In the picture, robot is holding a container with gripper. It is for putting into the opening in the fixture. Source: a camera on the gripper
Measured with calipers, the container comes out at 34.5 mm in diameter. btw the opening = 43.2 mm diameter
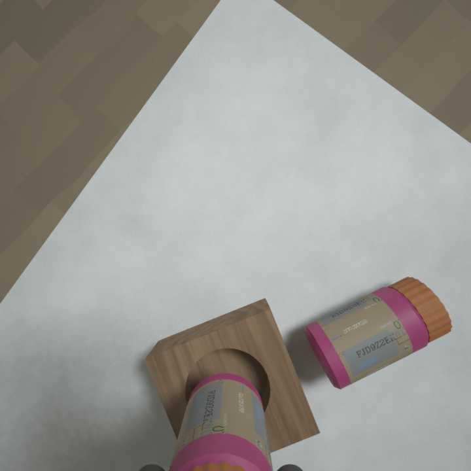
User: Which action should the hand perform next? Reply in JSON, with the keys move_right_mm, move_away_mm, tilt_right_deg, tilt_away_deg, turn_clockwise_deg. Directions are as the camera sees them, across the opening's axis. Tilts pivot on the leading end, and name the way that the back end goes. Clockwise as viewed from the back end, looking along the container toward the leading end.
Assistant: {"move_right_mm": 0.8, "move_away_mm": -1.3, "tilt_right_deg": 0, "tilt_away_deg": 0, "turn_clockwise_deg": 0}

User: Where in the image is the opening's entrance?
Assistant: [227, 390]

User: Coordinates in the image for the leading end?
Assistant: [225, 408]

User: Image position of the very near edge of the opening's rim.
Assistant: [229, 348]

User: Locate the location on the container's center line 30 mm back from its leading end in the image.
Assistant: [222, 458]

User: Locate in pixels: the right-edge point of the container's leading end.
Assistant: [258, 409]

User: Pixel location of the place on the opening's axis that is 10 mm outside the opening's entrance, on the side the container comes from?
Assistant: [227, 402]

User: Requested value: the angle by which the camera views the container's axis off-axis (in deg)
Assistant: 31°

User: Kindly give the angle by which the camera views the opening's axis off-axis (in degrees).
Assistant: 28°

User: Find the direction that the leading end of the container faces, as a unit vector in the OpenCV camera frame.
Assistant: [0.00, 0.00, 1.00]

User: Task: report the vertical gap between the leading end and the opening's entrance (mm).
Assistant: 12.6 mm

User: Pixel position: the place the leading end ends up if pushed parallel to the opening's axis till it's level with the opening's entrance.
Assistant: [226, 393]
